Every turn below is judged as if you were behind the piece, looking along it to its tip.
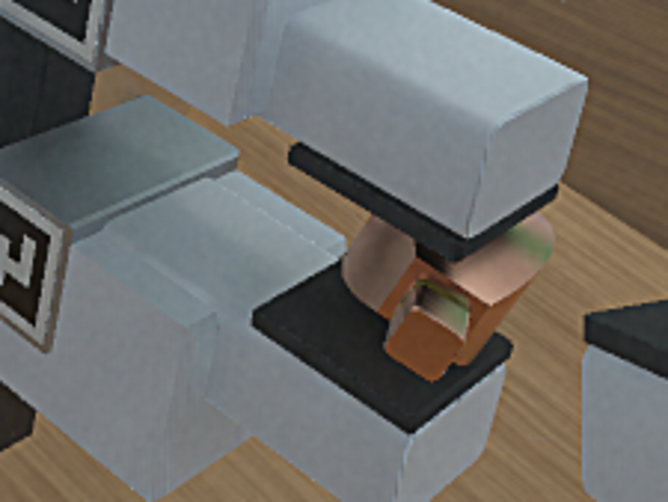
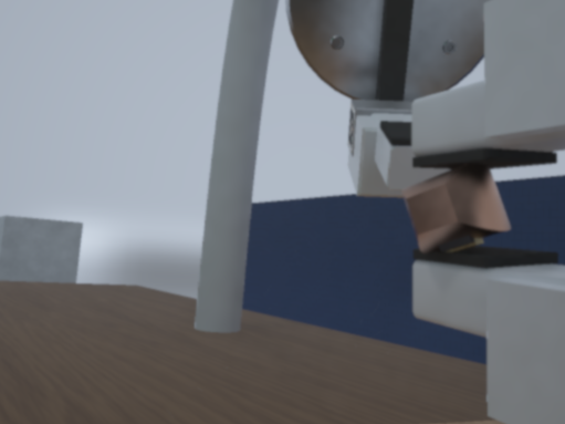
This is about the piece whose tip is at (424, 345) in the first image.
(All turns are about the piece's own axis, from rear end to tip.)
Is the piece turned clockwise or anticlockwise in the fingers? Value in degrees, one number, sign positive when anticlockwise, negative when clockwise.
18
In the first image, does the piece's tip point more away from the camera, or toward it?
Toward
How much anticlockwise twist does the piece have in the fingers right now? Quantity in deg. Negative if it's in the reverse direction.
18
